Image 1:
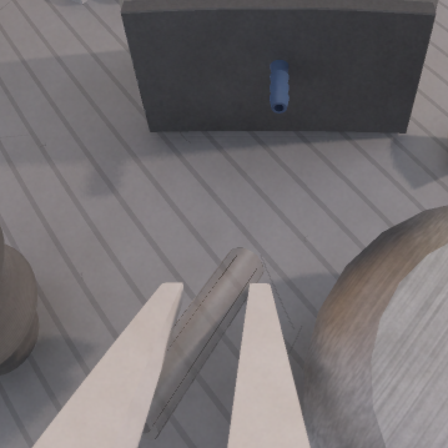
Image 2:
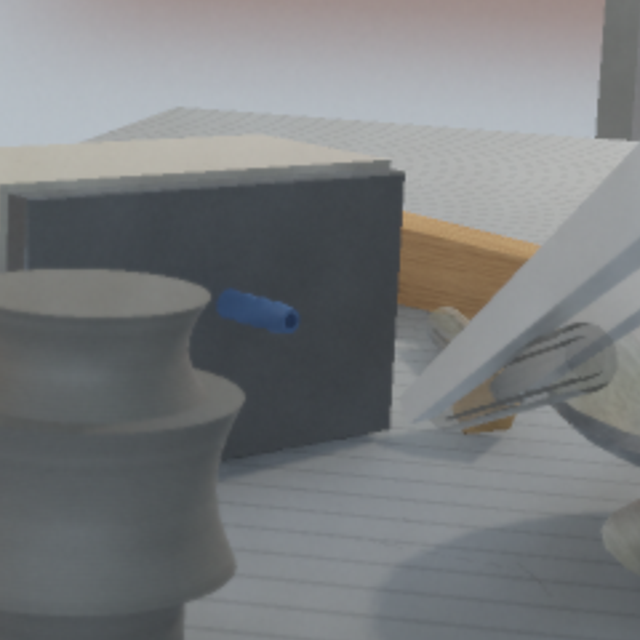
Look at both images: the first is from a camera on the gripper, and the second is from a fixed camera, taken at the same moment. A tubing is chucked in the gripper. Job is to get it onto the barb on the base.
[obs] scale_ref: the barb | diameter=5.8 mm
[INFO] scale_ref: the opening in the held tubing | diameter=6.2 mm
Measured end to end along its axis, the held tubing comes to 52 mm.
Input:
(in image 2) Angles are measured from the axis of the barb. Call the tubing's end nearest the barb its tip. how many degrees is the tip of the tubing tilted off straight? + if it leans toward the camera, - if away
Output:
-28°

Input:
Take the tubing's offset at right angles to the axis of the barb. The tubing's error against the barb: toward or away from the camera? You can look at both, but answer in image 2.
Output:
Toward

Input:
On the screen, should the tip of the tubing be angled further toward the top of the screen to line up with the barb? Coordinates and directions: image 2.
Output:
Yes

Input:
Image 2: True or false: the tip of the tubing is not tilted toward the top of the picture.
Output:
True

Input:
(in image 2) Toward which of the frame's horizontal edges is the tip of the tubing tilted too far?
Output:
Toward the bottom edge

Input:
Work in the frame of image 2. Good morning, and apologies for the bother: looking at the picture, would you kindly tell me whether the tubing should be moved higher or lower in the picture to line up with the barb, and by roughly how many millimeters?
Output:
Higher, by 5.4 mm

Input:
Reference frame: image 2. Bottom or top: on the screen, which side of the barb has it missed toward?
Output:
bottom
